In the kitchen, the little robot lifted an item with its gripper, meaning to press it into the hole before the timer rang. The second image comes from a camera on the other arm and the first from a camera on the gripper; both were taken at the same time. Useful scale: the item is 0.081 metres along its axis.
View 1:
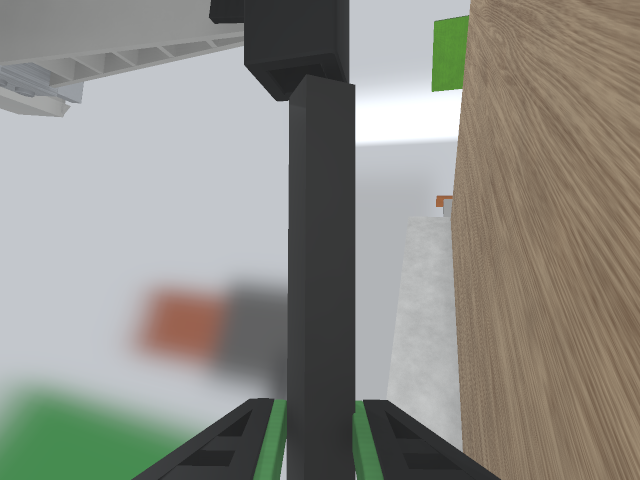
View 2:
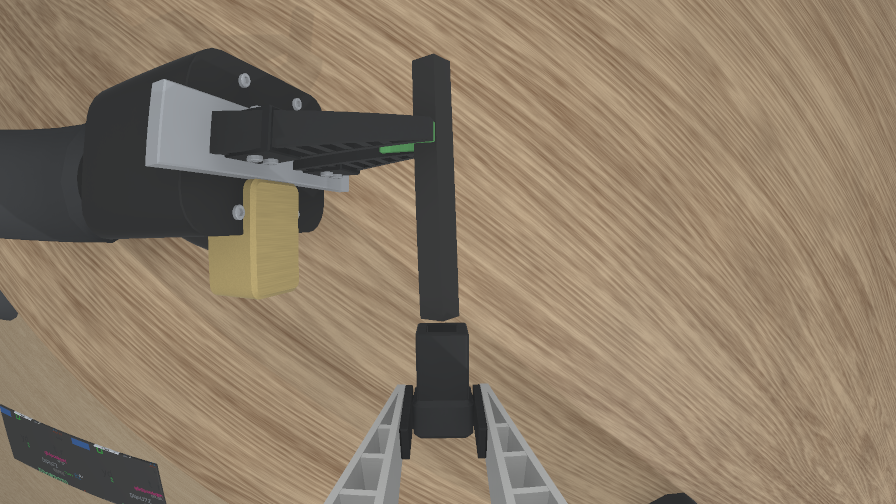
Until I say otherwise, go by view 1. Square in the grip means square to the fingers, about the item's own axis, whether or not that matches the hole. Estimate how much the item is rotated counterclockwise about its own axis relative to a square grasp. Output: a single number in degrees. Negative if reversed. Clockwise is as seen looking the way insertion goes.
-23
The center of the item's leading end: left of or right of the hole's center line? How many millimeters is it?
right, 3 mm
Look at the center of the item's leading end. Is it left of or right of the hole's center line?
right
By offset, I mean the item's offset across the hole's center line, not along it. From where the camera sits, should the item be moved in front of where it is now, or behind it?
behind
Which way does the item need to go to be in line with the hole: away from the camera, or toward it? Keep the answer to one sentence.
It needs to go away from the camera.
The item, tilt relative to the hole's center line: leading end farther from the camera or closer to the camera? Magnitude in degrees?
farther, 2°
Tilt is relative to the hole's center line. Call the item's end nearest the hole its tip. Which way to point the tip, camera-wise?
Toward the camera.
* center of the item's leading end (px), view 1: (320, 91)
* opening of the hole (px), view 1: (301, 80)
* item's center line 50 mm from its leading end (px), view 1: (319, 388)
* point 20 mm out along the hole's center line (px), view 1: (300, 194)
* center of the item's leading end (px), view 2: (439, 317)
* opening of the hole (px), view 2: (442, 328)
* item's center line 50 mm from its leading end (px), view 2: (433, 154)
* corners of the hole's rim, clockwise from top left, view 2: (427, 324), (456, 324), (457, 331), (426, 331)
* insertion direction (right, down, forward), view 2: [0.01, 1.00, 0.06]
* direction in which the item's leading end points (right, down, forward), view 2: [0.04, 1.00, 0.06]
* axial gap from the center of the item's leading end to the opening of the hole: 3 mm
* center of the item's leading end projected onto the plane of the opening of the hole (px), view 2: (440, 325)
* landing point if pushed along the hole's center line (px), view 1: (320, 76)
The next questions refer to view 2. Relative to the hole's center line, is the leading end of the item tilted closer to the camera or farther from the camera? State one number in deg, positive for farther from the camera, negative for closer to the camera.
0
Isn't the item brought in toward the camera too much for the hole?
No
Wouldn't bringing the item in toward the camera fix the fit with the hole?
Yes
